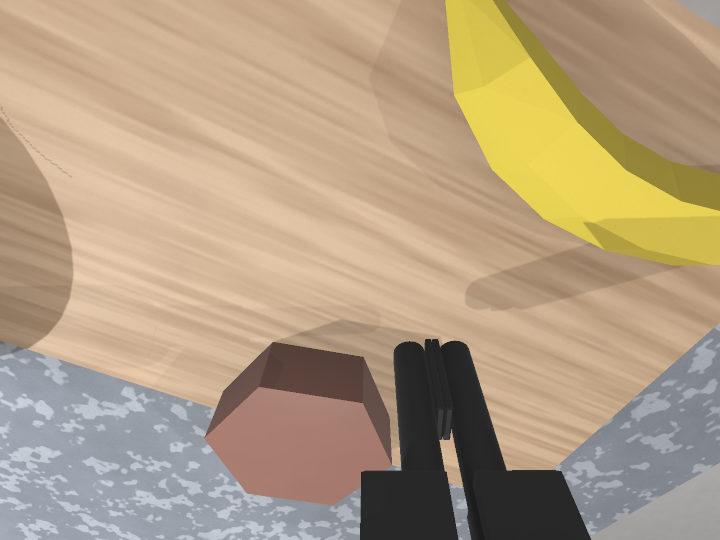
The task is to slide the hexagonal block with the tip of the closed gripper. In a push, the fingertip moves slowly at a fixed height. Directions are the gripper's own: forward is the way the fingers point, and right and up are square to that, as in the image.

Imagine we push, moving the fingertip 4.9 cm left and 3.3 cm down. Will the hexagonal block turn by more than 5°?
Yes

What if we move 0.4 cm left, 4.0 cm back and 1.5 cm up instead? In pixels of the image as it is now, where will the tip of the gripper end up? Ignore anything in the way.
(438, 409)

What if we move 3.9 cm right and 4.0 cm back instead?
(579, 444)

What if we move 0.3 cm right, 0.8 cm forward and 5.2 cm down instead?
(428, 427)
